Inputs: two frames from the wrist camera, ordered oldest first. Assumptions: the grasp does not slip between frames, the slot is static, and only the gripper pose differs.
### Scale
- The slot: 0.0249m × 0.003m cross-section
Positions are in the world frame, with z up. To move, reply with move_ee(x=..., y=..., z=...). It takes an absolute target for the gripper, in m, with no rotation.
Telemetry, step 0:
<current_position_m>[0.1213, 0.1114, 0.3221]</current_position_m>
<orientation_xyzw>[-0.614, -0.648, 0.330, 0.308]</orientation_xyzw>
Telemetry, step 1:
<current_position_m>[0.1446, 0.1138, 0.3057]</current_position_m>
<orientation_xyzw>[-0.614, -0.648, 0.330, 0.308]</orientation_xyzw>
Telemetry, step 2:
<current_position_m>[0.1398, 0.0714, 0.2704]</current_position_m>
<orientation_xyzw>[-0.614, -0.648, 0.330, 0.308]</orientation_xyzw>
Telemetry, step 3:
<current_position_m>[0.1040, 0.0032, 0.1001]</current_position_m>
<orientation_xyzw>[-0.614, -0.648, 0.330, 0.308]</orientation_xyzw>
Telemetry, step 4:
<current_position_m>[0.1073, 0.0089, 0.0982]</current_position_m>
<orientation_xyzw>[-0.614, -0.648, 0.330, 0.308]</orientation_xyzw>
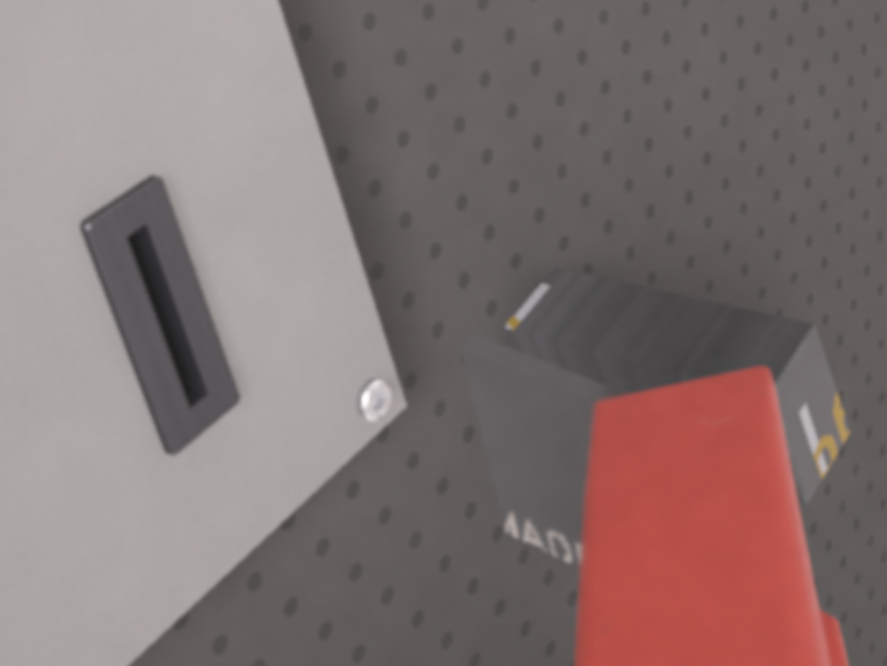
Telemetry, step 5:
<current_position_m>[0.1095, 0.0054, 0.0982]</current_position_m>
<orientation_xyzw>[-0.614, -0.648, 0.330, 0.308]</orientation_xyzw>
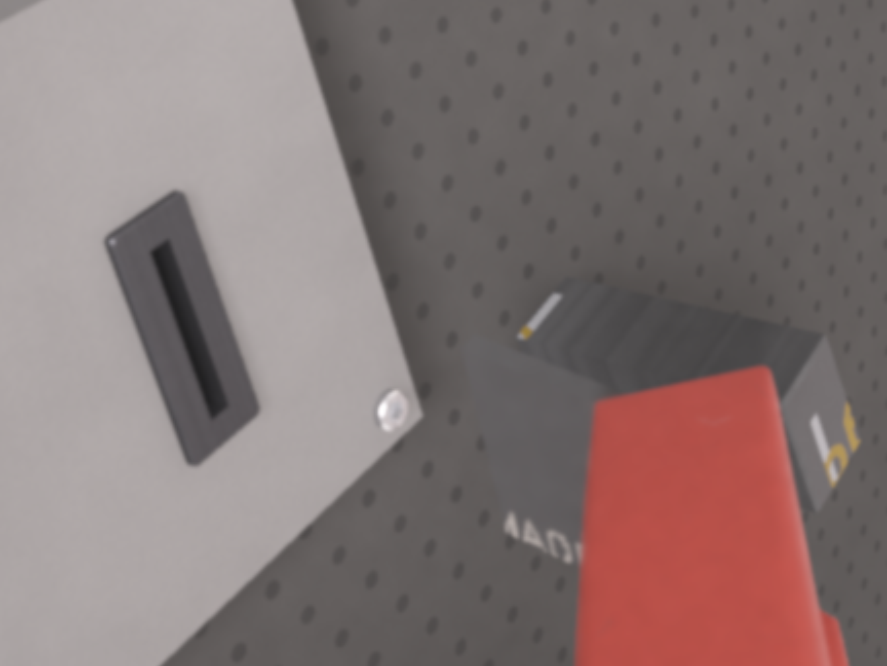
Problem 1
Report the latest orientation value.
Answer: [-0.614, -0.648, 0.330, 0.308]
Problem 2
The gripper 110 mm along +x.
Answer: move_ee(x=0.2195, y=0.0054, z=0.0982)
